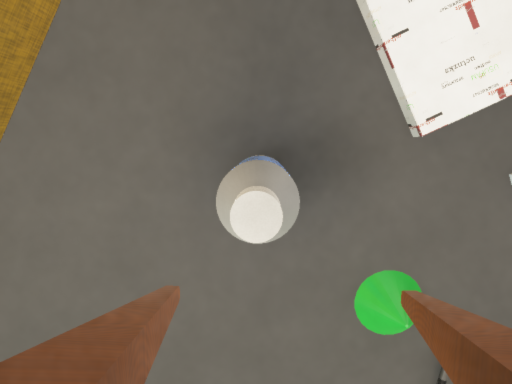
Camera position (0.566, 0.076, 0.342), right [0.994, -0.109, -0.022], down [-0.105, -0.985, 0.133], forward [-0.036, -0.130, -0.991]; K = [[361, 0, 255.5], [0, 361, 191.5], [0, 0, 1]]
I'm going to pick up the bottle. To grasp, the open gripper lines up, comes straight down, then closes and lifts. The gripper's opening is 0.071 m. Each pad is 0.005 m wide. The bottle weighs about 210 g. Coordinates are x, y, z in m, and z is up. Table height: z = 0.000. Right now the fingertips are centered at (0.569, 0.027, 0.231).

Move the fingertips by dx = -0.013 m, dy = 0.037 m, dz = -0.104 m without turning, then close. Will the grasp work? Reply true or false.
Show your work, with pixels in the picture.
Open fingertips: (189, 163) and (309, 165)
Their height above the table: 0.128 m
Way in: clear.
Between the pads: nothing. They close 0.008 m to the side of it.
Answer: false

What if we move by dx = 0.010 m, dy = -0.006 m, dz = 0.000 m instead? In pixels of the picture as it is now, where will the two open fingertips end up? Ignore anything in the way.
(211, 308) and (432, 313)

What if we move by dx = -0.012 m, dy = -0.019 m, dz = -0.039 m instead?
(179, 300) and (342, 303)
